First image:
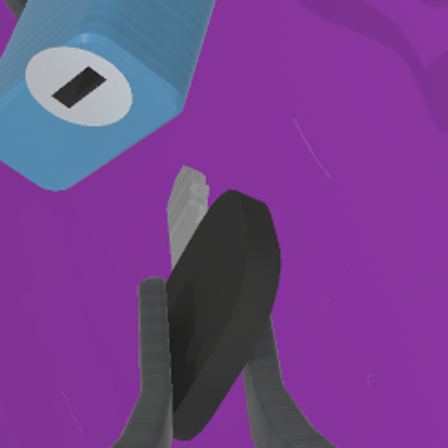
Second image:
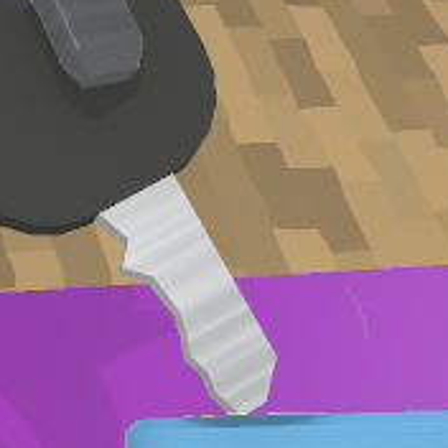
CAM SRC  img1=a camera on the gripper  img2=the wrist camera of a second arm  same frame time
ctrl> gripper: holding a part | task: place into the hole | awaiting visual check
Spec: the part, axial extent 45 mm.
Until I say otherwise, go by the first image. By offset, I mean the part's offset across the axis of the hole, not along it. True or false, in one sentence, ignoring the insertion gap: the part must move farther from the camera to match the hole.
False, it must not move farther from the camera.
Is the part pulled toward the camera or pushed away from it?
pushed
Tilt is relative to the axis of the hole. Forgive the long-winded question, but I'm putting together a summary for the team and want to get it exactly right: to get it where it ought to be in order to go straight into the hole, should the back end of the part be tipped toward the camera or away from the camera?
Away
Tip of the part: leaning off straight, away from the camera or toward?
Away
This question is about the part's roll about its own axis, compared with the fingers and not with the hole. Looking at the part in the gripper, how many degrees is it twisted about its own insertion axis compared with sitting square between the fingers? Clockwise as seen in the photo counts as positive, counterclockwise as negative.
27°
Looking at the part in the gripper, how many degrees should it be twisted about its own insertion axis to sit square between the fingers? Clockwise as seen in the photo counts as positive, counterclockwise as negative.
-27°
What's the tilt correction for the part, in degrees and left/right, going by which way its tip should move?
8° right
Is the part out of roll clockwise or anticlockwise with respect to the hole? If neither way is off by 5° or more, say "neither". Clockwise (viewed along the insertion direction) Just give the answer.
anticlockwise
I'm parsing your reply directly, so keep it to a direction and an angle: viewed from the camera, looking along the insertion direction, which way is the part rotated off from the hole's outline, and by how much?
counterclockwise 15°
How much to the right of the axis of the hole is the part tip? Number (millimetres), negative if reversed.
17.4
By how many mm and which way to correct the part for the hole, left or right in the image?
17.4 mm left
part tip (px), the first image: (188,176)
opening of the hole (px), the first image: (78,87)
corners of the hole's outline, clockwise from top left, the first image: (50,95), (88,65), (107,79), (69,108)
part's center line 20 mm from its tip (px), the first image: (198,251)
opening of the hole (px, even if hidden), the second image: (253,418)
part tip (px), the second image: (250,410)
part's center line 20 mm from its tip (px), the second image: (134,207)
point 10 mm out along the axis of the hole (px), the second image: (249,284)
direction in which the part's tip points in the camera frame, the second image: [0.50, 0.85, 0.15]
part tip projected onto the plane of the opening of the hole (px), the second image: (251,429)
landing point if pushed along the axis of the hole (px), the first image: (190,167)
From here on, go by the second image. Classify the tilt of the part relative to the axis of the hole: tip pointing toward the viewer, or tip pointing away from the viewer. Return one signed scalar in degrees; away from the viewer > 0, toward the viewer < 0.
5
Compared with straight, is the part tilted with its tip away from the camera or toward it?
It's tilted with its tip away from the camera.
